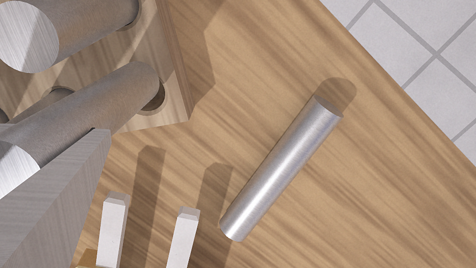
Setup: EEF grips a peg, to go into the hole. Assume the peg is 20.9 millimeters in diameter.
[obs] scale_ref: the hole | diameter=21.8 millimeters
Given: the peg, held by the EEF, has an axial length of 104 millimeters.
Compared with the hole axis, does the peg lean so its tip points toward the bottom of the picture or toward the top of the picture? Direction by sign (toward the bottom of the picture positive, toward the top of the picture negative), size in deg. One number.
4
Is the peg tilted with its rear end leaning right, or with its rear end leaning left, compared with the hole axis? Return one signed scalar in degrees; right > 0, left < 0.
-3
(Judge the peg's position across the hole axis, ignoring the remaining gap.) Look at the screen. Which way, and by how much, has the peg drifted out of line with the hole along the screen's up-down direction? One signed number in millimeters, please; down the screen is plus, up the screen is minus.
-8.6 mm
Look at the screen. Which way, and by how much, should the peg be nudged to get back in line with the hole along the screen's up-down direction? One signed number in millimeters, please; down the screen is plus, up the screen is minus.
+8.6 mm
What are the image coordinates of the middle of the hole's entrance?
(143, 93)
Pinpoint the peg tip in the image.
(139, 81)
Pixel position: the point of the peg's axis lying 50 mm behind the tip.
(96, 112)
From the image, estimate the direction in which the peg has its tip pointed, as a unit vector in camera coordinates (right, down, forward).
[0.09, -0.36, 0.93]
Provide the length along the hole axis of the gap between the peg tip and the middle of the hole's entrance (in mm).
7.4 mm
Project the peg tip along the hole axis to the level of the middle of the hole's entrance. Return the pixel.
(142, 77)
